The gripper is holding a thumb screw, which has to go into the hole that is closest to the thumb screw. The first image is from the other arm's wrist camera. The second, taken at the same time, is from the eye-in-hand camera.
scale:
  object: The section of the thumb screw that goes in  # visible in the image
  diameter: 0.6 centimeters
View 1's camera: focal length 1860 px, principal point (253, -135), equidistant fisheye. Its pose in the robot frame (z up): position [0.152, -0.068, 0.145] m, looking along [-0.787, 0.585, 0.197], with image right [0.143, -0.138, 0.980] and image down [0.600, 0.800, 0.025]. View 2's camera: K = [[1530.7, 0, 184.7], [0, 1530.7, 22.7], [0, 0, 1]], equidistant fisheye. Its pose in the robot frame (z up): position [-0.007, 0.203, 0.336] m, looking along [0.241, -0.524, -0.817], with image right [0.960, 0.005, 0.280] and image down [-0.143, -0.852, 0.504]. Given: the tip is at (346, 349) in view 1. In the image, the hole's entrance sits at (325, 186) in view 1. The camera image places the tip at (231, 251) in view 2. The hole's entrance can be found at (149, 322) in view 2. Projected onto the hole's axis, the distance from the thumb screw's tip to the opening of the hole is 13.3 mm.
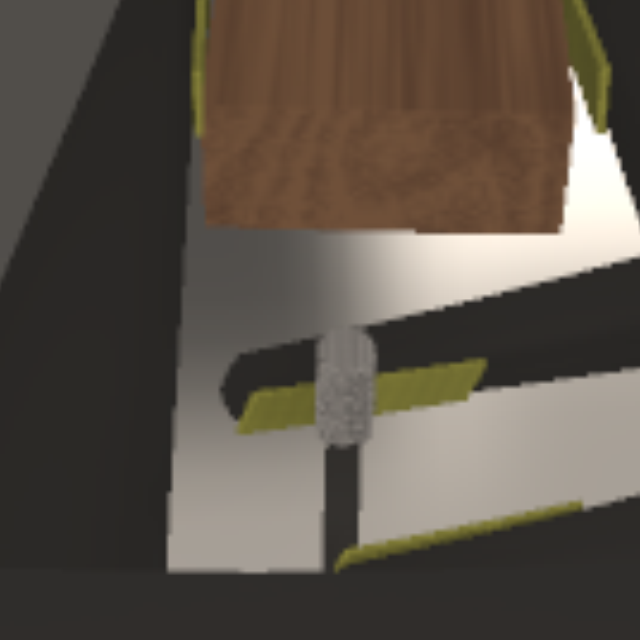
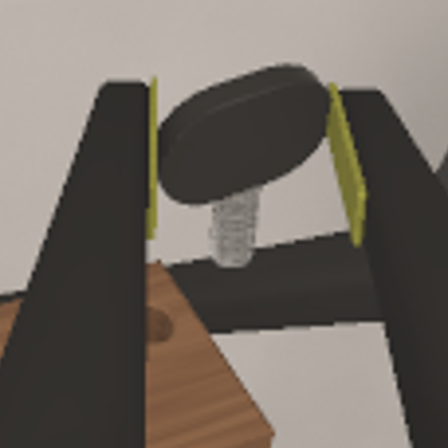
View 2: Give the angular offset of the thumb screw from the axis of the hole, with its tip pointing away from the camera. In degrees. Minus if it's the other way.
4

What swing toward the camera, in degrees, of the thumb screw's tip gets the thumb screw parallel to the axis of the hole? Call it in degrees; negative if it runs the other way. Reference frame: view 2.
4

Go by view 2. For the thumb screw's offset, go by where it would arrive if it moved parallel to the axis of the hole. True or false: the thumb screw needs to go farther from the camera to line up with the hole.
False

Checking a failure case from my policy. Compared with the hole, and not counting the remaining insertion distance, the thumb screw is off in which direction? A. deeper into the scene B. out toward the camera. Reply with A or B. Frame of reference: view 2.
A
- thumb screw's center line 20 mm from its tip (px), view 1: (343, 462)
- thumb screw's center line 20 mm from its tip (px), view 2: (242, 145)
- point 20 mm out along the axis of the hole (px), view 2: (168, 220)
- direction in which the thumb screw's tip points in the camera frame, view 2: [-0.05, 0.76, 0.65]
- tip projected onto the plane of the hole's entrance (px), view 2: (215, 317)
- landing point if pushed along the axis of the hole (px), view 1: (349, 251)
